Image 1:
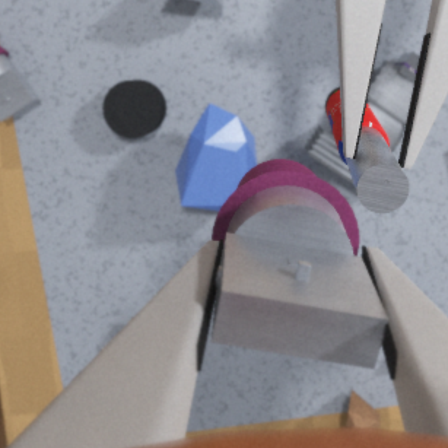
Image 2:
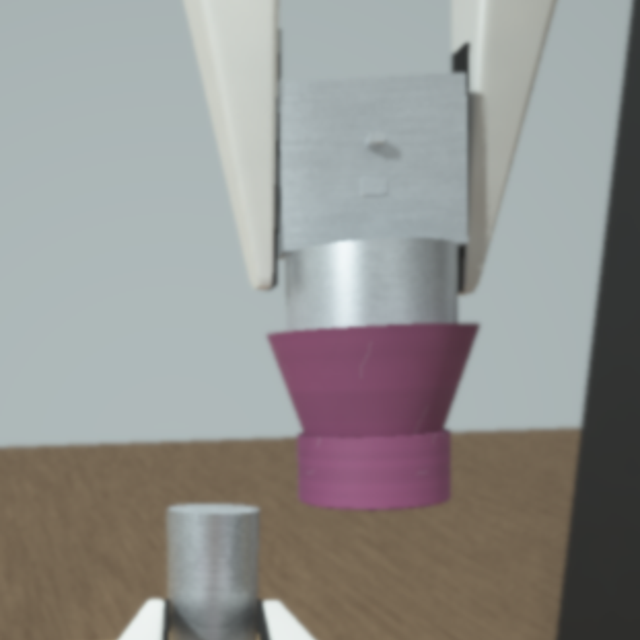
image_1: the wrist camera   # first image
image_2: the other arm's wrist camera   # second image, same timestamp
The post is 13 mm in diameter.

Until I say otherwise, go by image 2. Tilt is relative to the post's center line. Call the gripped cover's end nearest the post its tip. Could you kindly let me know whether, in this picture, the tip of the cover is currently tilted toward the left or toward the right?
The tip is tilted toward the right.

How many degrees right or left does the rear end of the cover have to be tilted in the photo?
2° right.

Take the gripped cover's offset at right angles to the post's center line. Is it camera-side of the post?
No.

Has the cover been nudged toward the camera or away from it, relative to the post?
Away from it

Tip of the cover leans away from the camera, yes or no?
Yes

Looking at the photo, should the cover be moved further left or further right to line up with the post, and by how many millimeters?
Further left, 23.3 mm

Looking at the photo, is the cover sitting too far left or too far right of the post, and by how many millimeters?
Too far right, 23.3 mm
